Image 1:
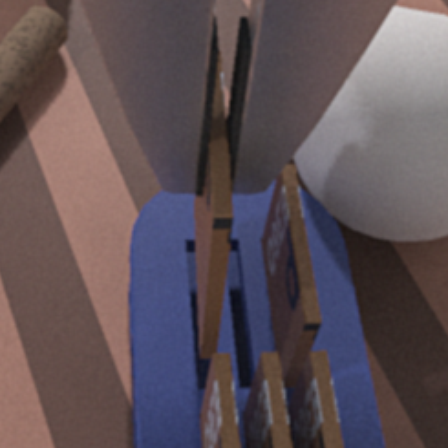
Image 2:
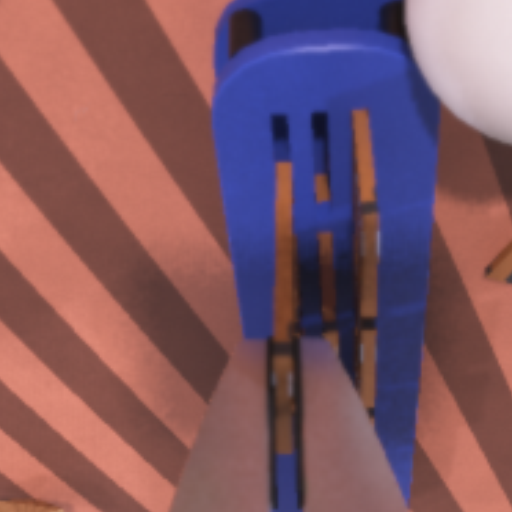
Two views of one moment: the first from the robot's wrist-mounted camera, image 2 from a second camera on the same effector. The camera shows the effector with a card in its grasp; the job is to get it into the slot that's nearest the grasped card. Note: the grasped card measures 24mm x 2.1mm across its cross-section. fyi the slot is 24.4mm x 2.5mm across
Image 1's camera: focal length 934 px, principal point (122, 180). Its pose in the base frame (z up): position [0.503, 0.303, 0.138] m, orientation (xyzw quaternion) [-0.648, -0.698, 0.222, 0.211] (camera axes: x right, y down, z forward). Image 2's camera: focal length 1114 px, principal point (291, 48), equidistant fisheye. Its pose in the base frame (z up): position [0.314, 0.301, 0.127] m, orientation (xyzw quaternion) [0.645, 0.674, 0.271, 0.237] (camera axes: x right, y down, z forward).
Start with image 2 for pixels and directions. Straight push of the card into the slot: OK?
Not yet. Roll the card 2° anticlockwise, as seen from its tail end. Then push it straight in.
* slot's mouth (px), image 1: (199, 310)
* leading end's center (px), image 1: (204, 279)
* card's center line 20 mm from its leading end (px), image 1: (211, 192)
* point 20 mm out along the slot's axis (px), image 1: (210, 237)
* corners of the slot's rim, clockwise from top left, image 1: (185, 239), (201, 239), (215, 389), (197, 390)
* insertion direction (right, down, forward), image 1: [-0.01, 0.58, 0.81]
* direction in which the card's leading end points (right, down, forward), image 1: [0.02, 0.61, 0.79]
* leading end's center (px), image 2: (285, 218)
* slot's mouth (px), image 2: (283, 170)
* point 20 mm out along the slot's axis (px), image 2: (287, 278)
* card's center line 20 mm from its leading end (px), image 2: (284, 332)
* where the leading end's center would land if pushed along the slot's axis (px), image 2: (283, 171)
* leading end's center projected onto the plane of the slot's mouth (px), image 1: (199, 311)
